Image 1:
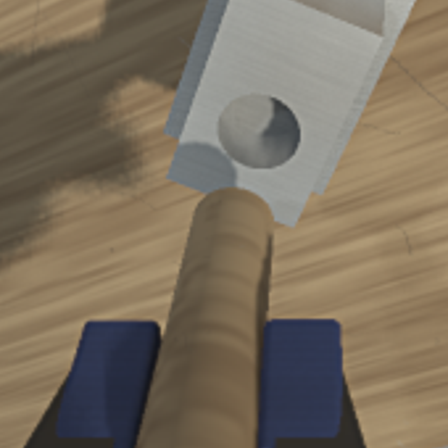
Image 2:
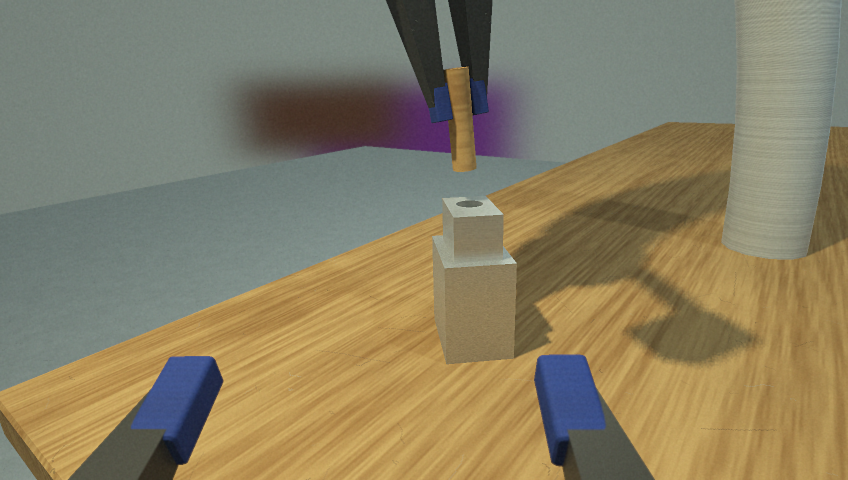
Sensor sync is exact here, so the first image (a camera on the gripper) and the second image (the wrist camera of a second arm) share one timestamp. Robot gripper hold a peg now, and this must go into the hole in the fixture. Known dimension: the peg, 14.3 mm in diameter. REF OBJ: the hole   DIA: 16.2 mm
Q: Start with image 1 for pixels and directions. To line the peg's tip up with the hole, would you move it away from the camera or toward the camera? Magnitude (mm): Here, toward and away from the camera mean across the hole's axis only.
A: 7.8 mm toward
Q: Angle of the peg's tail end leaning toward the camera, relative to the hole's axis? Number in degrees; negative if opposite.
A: 2
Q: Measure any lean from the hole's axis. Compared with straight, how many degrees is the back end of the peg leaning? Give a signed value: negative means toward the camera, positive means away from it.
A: -2°
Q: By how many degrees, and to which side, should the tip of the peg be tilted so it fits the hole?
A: 5° to the right
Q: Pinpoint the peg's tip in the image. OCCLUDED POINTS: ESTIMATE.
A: x=233, y=222
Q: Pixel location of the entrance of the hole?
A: x=258, y=132
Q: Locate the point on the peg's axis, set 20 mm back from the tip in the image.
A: x=222, y=295
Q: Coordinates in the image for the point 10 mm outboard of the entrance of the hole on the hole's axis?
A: x=250, y=157
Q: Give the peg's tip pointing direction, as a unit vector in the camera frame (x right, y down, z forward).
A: [0.02, -0.45, 0.89]
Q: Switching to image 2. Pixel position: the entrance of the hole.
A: x=469, y=203
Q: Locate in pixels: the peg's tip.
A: x=464, y=168
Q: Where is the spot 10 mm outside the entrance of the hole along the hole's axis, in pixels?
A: x=469, y=187
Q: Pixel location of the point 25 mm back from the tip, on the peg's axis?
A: x=461, y=126
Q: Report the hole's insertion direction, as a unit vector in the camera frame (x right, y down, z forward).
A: [0.03, 0.95, 0.32]
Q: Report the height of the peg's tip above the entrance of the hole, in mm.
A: 19.8
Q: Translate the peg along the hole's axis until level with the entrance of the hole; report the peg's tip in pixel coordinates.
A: x=464, y=200
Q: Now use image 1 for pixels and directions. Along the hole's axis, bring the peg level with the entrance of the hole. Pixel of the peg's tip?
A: x=252, y=167
